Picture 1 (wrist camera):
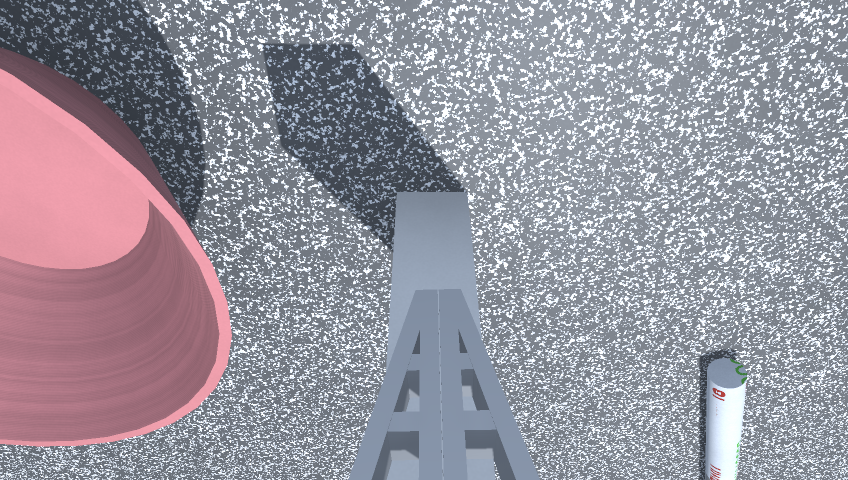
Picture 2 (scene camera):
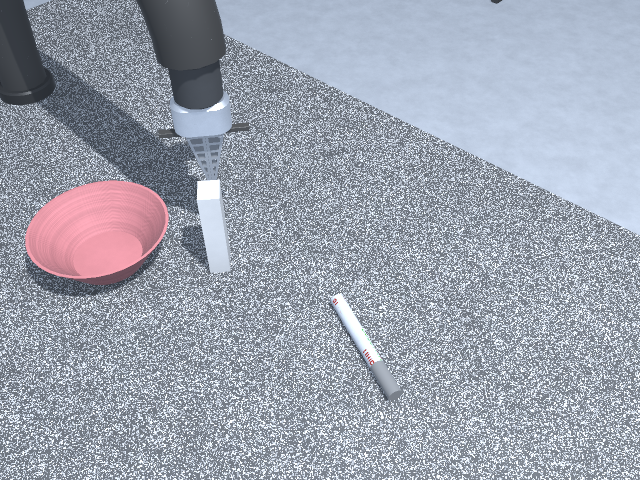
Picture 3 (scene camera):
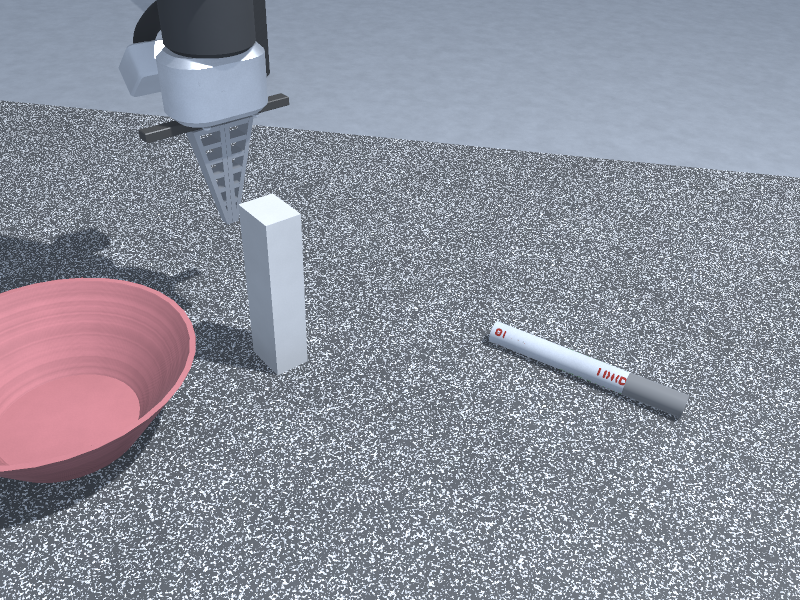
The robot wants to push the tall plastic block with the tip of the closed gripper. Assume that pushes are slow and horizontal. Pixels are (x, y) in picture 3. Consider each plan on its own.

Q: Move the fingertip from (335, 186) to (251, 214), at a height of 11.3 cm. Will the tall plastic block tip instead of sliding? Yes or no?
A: Yes

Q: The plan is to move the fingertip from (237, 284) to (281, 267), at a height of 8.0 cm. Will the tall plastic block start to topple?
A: Yes
